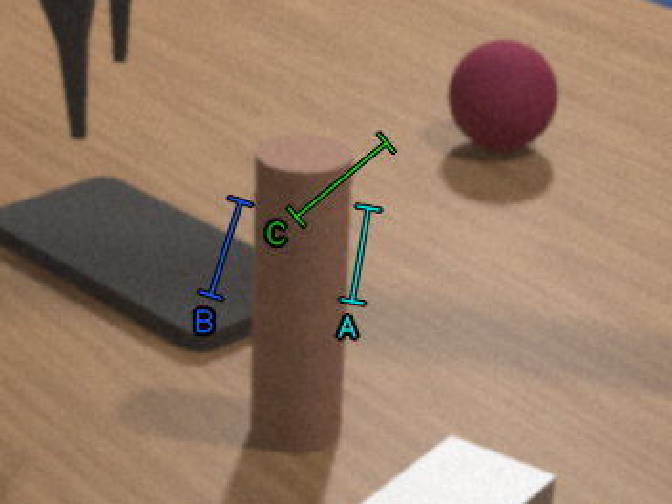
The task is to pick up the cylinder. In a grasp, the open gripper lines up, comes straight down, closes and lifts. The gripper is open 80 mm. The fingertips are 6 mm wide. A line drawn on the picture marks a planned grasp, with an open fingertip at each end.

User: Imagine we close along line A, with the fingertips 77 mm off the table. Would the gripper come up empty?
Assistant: Yes.
